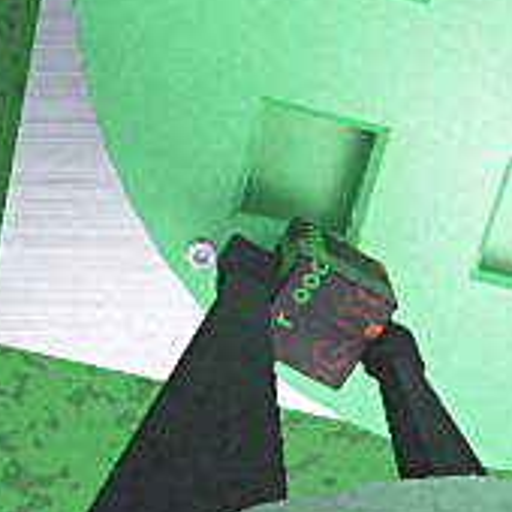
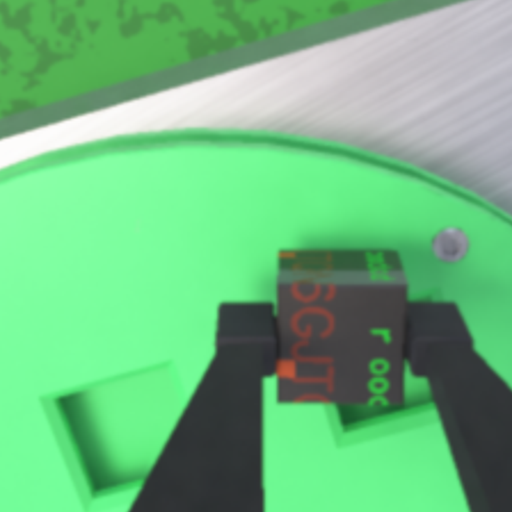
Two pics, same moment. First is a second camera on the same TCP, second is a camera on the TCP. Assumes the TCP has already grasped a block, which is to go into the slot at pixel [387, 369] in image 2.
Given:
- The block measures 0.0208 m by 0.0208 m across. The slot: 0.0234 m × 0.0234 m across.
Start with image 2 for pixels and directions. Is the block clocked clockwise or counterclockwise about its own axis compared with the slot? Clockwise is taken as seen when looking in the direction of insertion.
Clockwise
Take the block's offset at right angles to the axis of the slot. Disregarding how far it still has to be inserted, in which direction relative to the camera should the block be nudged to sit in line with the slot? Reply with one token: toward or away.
away
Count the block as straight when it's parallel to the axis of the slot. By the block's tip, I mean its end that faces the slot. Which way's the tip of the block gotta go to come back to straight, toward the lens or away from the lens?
Toward
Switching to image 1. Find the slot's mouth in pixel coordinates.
[308, 176]
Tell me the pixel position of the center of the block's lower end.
[312, 280]
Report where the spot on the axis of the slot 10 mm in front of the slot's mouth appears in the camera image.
[311, 189]
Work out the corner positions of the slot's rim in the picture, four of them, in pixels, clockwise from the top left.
[266, 107], [379, 134], [348, 242], [238, 216]
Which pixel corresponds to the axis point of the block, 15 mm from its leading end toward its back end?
[317, 312]
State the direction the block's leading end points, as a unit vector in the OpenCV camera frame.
[0.00, -0.36, 0.93]
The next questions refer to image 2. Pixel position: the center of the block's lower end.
[336, 304]
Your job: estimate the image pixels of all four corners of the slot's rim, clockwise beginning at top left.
[311, 331], [432, 298], [461, 407], [344, 438]
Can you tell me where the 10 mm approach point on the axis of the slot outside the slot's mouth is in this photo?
[393, 392]
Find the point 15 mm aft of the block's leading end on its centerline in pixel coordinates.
[339, 333]
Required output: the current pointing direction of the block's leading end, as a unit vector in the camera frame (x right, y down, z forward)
[0.04, -0.29, 0.96]
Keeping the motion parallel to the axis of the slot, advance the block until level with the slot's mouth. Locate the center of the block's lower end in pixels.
[333, 288]
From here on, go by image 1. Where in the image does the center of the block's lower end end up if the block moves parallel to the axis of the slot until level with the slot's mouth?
[309, 266]
